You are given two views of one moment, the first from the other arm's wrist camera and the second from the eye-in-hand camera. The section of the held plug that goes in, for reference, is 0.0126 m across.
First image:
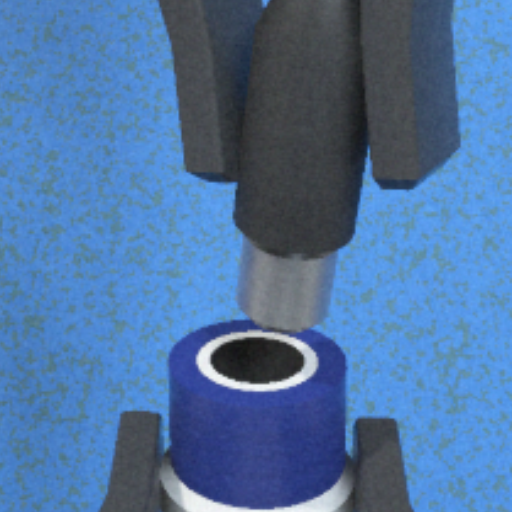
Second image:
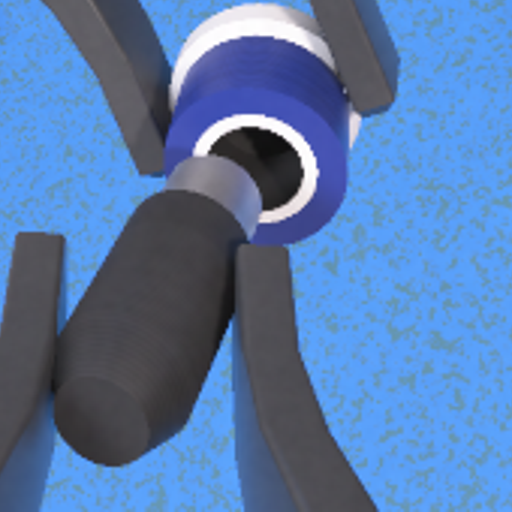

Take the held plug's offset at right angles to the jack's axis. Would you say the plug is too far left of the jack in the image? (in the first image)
No
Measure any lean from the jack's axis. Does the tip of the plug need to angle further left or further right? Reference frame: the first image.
Further right
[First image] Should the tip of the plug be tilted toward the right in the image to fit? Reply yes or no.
yes
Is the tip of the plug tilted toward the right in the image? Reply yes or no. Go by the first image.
no
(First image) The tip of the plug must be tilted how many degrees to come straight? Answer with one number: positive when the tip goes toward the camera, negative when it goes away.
+6°
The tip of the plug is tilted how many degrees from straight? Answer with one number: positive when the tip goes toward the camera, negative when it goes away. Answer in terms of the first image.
-6°
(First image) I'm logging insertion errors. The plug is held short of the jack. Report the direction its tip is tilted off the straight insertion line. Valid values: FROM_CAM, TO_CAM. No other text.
FROM_CAM
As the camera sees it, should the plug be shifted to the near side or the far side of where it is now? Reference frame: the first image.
the far side
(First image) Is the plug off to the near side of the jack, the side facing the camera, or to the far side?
near
